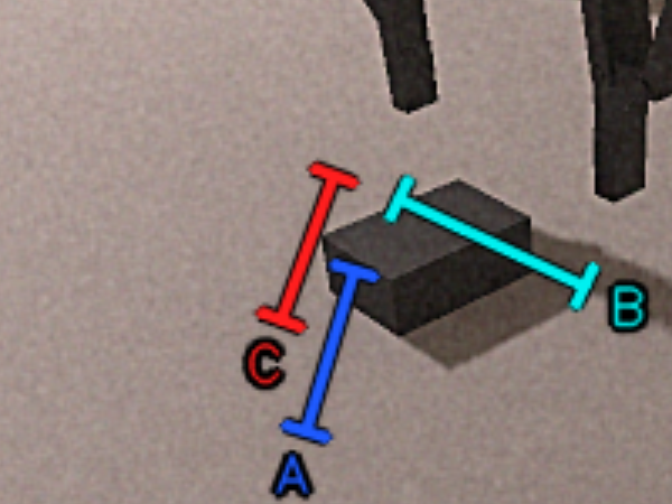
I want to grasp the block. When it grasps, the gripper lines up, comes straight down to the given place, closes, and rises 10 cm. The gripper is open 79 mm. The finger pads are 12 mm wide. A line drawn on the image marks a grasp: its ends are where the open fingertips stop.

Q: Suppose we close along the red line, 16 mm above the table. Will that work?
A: No
